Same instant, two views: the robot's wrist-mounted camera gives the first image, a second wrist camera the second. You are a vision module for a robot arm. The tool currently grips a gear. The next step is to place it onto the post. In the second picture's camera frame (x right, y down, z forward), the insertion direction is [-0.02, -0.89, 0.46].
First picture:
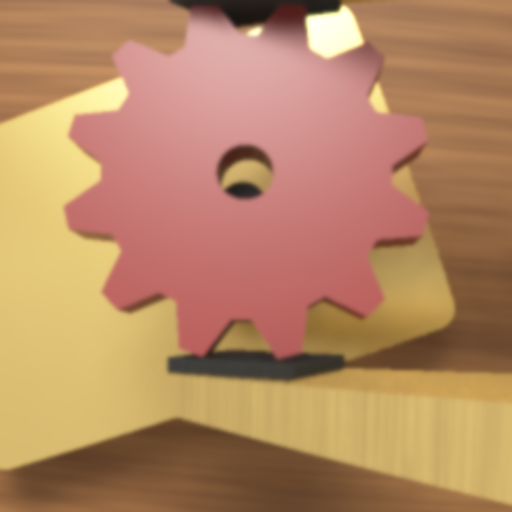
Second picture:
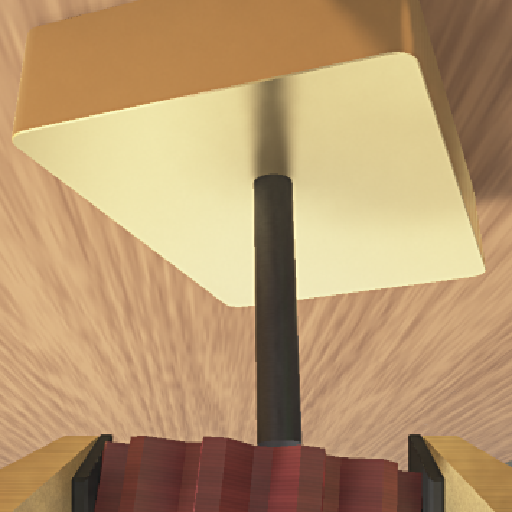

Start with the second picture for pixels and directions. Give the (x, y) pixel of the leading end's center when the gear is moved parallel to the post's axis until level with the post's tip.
[262, 443]
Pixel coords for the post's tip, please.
[279, 444]
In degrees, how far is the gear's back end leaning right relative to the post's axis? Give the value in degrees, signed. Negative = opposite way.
-7
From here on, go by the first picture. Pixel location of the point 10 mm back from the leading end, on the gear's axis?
[245, 172]
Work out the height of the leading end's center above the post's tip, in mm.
3.2 mm
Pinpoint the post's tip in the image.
[242, 206]
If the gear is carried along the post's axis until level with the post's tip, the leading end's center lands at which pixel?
[249, 188]
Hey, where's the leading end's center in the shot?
[248, 186]
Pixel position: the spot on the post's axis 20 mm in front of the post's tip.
[236, 197]
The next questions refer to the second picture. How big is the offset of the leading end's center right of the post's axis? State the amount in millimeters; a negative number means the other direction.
-2.8
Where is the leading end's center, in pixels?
[263, 463]
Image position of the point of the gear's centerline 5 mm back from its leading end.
[260, 495]
